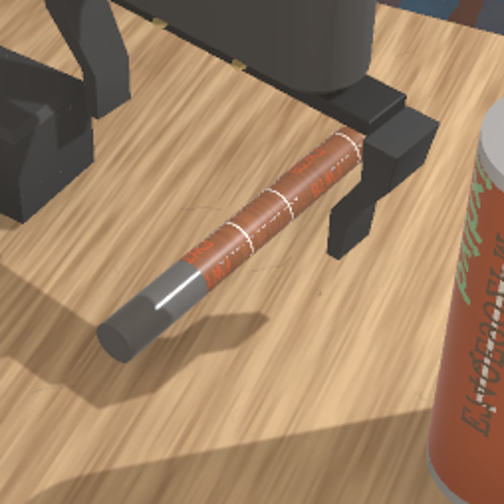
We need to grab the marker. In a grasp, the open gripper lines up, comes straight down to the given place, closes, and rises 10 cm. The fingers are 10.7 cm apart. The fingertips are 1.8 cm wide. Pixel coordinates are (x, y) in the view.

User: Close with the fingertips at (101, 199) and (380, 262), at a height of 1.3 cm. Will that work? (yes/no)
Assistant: no
